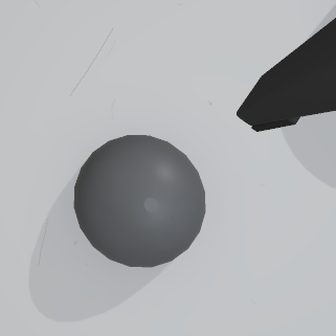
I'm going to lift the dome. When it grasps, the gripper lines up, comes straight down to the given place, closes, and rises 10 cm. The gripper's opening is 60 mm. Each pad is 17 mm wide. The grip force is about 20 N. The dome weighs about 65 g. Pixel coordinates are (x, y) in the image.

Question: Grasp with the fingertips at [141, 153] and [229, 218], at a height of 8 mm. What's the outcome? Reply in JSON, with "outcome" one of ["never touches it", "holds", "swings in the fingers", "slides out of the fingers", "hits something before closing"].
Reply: {"outcome": "hits something before closing"}
